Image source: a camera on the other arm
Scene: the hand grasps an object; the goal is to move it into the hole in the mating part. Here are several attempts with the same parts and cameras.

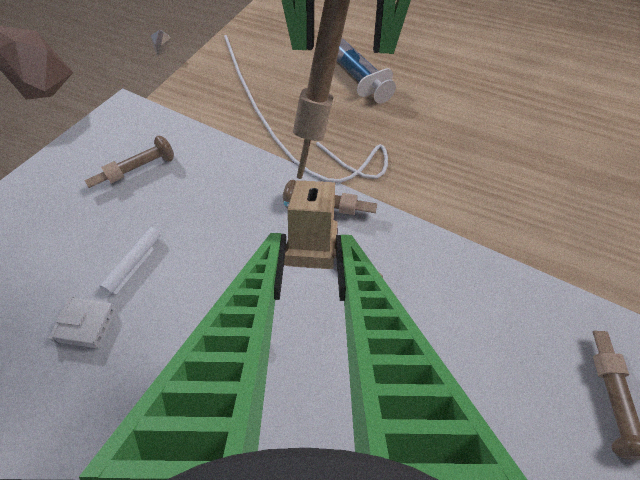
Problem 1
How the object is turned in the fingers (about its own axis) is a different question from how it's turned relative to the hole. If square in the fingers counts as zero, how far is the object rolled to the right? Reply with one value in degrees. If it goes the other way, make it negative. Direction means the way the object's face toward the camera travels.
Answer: 0
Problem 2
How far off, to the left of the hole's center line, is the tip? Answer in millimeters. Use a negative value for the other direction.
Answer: 4.2
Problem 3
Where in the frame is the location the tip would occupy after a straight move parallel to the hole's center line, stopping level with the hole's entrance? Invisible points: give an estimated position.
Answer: [300, 193]
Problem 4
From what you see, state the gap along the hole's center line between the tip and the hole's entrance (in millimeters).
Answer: 7.7

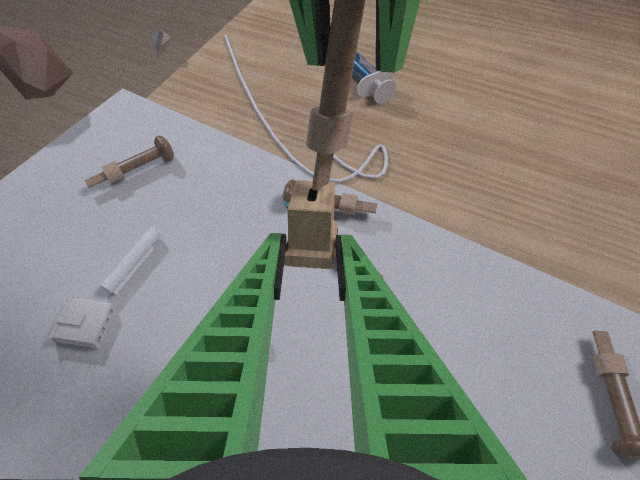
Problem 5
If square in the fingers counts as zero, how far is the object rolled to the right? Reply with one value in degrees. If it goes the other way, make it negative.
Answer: 0
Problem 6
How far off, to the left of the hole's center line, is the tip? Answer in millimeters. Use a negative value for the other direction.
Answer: -2.6
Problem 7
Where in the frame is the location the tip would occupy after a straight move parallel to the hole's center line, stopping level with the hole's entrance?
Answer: [320, 193]
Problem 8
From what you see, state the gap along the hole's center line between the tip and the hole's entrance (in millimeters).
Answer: 3.0

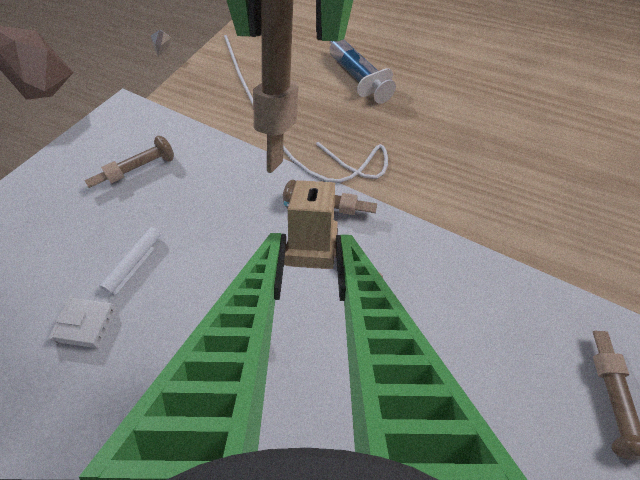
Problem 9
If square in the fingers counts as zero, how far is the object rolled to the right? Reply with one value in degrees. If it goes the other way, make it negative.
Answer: -1
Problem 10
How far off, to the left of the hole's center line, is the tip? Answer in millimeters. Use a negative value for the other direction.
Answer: 12.5
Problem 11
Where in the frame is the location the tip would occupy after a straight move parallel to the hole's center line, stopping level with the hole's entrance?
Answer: [276, 198]
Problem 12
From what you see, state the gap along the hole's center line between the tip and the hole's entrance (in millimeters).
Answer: 11.7

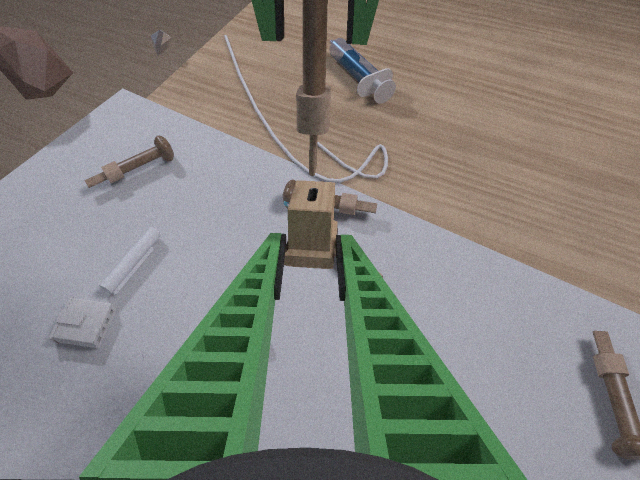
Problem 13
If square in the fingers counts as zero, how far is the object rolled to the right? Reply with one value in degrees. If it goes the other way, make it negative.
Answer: 0
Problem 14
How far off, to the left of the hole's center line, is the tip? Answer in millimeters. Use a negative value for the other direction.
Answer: 0.0
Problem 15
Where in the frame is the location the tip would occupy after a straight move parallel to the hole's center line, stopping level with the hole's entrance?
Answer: [312, 194]
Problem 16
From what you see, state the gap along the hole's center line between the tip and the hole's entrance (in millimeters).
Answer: 9.1

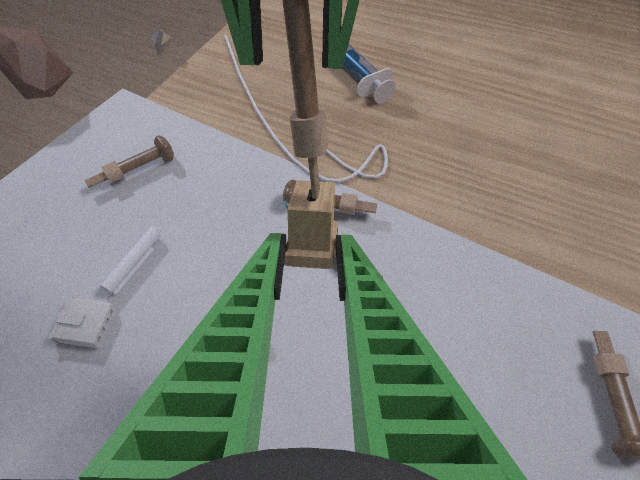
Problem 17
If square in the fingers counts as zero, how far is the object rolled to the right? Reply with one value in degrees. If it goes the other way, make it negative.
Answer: 0
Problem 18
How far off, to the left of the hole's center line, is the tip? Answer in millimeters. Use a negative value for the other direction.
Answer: -1.2
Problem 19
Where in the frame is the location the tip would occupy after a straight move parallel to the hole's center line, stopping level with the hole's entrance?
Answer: [316, 202]
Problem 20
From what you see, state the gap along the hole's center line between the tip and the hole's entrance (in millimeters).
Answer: 3.7

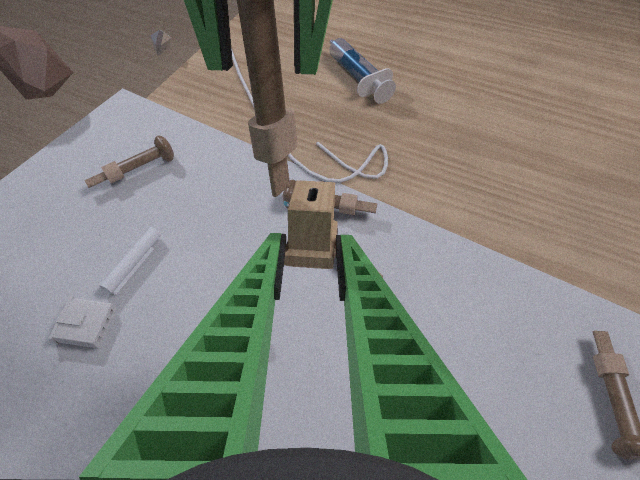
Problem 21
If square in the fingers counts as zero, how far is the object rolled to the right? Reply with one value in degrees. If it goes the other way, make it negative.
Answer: -26
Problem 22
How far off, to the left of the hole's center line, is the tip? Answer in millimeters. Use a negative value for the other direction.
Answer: 10.7
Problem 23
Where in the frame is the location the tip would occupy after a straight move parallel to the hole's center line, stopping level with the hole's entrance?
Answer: [281, 199]
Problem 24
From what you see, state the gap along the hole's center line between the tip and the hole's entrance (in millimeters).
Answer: 3.6

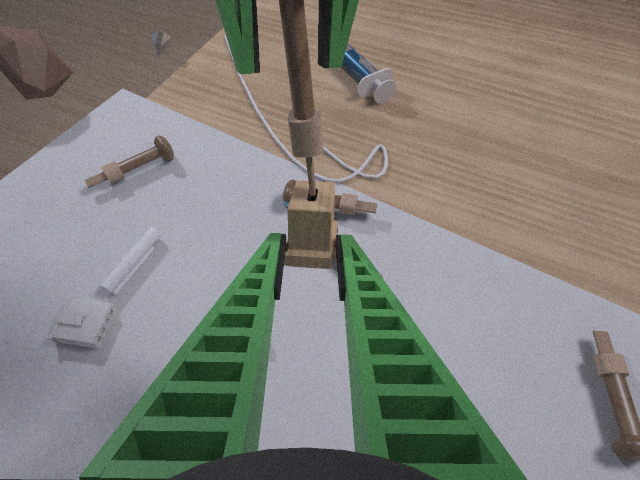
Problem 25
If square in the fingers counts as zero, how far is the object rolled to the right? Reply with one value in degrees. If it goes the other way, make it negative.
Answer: -21
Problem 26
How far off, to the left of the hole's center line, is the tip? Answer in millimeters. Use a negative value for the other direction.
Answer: 0.0
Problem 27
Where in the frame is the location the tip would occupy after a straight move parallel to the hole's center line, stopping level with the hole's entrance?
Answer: [312, 194]
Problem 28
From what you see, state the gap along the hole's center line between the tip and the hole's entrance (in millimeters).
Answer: 1.9

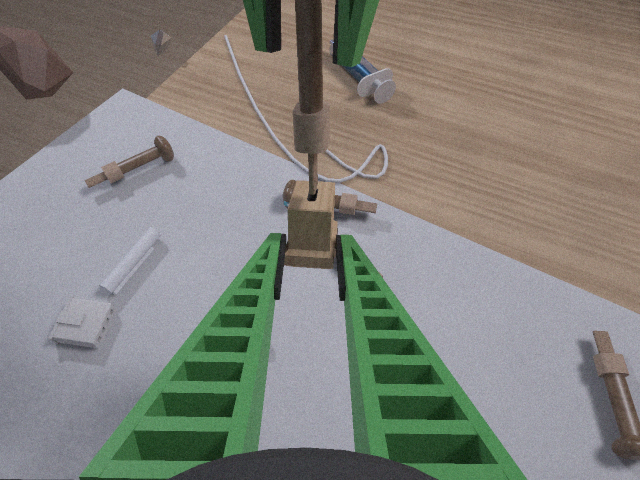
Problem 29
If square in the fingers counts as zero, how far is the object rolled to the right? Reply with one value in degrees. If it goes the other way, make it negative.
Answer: 24
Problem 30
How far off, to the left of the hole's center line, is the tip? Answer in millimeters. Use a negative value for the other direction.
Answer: -0.3
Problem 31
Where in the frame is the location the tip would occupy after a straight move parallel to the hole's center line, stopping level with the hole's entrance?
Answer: [313, 205]
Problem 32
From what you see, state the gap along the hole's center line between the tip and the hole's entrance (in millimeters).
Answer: 6.2
